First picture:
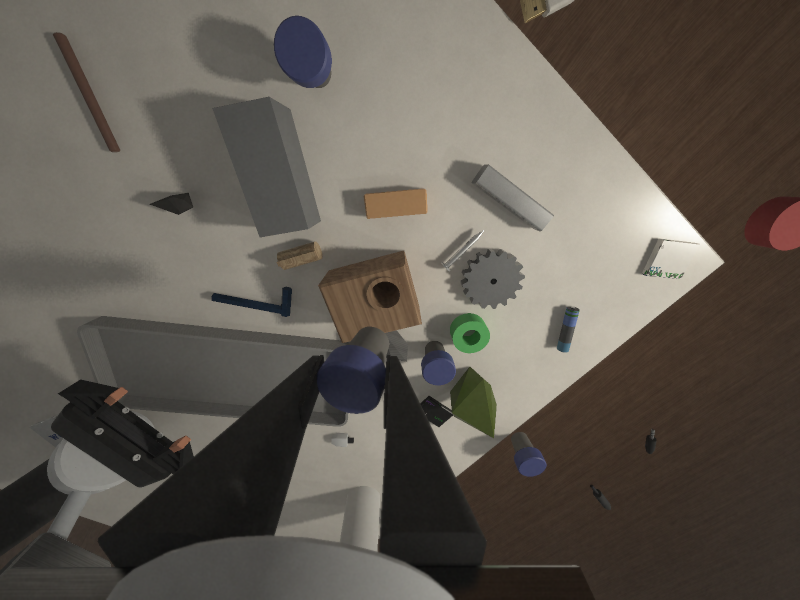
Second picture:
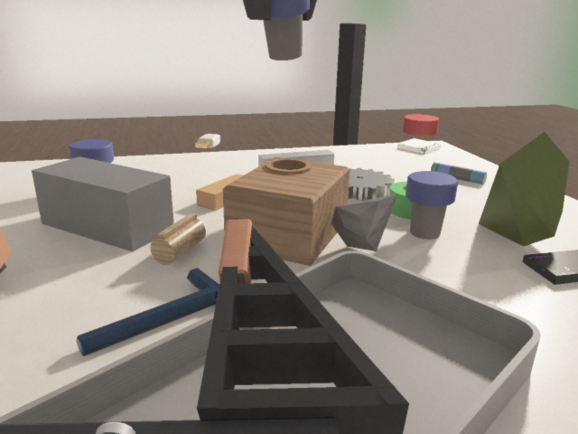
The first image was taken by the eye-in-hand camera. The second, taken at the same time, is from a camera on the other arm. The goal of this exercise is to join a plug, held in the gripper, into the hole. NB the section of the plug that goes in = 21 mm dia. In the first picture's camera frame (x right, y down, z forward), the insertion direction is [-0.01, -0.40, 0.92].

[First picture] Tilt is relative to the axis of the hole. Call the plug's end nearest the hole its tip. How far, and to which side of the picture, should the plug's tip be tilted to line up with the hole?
12° to the left
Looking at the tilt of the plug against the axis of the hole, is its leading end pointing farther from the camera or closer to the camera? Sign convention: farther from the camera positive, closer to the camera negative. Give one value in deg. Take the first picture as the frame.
-5
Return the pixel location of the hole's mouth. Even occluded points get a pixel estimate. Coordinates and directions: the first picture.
(385, 295)
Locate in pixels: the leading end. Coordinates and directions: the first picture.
(372, 341)
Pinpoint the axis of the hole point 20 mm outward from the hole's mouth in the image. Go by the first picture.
(384, 306)
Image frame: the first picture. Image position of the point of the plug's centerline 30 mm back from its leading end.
(352, 380)
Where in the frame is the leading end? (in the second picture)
(285, 55)
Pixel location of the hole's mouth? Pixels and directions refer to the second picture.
(288, 164)
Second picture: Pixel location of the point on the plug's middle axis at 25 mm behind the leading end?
(281, 7)
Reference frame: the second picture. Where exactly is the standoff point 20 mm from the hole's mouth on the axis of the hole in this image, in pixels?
(289, 132)
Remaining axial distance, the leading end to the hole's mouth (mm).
63.5 mm
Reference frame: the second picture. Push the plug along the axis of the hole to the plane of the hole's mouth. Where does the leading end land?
(283, 165)
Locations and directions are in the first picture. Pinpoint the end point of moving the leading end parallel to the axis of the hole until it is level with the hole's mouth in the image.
(379, 294)
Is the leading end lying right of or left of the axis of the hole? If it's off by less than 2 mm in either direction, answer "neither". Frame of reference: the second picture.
Left
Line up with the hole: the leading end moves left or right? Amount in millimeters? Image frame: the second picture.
Right, 2.8 mm
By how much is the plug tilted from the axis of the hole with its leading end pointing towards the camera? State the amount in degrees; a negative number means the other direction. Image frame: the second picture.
-12
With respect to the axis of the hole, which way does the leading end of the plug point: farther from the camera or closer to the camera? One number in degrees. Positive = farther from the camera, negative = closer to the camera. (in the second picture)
12
